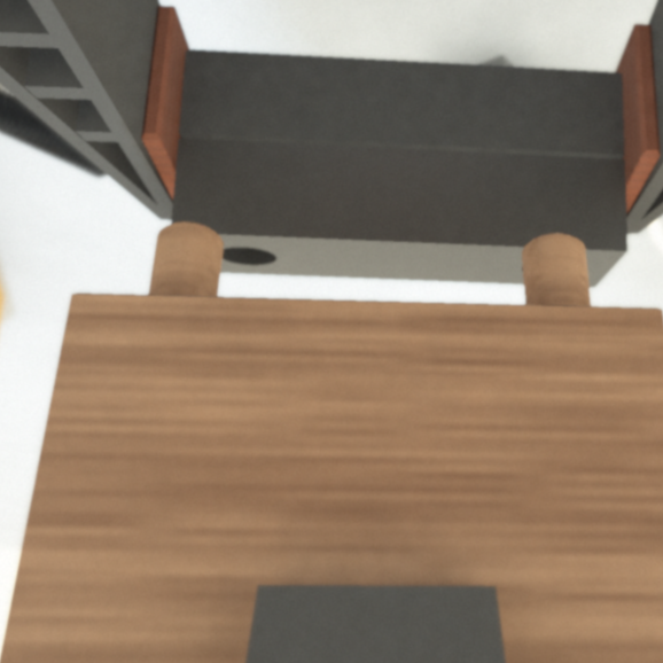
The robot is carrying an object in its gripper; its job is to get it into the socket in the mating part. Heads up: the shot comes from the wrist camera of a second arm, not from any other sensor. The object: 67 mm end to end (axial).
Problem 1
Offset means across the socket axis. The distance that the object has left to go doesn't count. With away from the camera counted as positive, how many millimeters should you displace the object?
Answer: 17.8 mm
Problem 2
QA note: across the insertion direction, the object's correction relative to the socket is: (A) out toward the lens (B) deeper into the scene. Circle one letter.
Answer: B
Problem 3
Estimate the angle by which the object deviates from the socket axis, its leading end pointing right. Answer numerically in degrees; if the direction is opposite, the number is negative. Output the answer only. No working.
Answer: -1
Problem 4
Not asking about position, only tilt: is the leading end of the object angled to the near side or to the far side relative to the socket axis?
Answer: far side
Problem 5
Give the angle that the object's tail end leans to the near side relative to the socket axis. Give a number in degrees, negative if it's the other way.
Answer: 15
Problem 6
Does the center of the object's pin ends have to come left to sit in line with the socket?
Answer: no
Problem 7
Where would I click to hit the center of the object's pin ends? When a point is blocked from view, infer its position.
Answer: (374, 242)
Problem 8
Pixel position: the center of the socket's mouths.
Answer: (400, 262)
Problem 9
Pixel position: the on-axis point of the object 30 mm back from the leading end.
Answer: (368, 516)
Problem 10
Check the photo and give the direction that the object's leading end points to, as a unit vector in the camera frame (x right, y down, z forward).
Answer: [-0.01, -0.89, 0.45]
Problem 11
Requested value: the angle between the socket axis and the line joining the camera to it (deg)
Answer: 72 degrees
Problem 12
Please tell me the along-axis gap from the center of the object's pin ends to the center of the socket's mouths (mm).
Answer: 3.6 mm
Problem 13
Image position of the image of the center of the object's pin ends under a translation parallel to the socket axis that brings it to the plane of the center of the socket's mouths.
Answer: (375, 210)
